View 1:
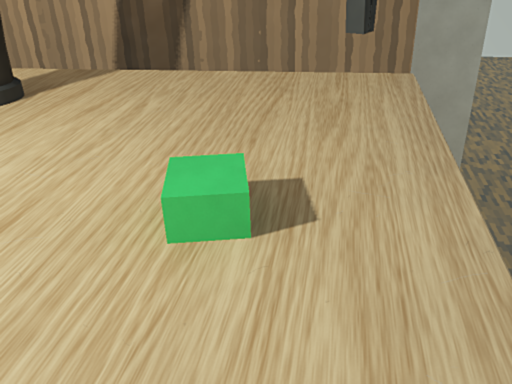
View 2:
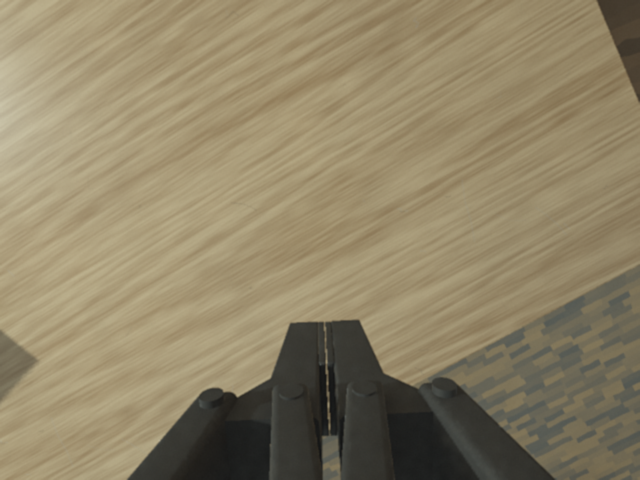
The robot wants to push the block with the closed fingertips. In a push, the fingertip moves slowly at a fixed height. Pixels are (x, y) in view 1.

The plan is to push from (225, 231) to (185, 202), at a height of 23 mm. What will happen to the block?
It slides, and turns clockwise by about 25° (seen from above).
